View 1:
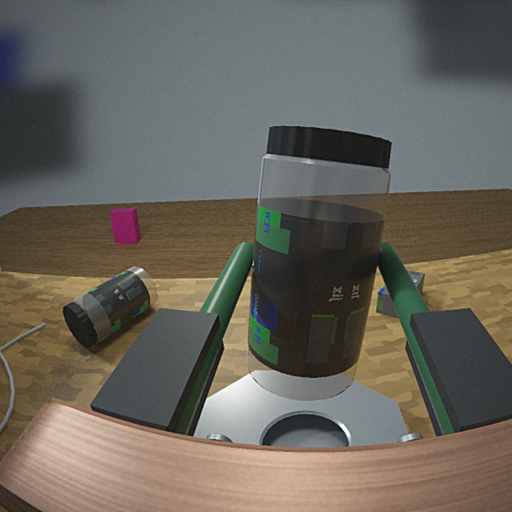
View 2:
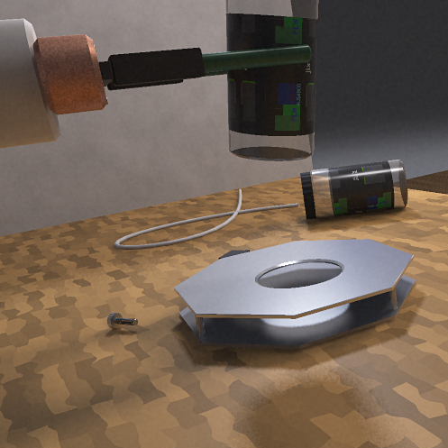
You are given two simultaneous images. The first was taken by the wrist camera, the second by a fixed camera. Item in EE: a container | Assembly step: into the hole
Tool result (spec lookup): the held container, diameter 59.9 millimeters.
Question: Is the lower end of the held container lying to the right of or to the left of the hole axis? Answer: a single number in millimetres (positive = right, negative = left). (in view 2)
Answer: -7.5
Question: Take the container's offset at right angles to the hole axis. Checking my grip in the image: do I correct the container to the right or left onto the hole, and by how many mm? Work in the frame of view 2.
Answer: Right, 7.5 mm
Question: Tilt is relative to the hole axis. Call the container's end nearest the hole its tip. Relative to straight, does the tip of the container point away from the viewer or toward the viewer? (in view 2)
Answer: away
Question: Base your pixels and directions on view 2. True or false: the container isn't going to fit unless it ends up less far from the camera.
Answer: False
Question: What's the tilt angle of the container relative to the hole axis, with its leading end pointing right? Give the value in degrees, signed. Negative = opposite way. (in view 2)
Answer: -9
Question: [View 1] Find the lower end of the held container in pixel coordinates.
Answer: (301, 368)
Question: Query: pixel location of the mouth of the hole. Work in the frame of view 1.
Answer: (305, 443)
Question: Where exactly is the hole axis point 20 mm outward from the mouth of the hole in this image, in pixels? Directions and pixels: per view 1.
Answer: (304, 429)
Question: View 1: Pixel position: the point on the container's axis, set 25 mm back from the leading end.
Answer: (306, 330)
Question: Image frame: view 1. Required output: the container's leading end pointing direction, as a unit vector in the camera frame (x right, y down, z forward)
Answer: [-0.12, 0.99, 0.11]
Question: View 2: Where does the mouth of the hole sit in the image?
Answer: (299, 272)
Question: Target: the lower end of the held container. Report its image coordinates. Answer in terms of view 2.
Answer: (271, 153)
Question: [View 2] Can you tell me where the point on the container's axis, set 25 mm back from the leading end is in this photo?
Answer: (271, 117)
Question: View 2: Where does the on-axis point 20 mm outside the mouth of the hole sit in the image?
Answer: (296, 247)
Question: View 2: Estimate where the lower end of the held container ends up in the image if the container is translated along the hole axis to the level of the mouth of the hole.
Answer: (290, 274)
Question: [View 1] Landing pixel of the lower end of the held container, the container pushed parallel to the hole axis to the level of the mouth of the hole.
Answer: (304, 451)
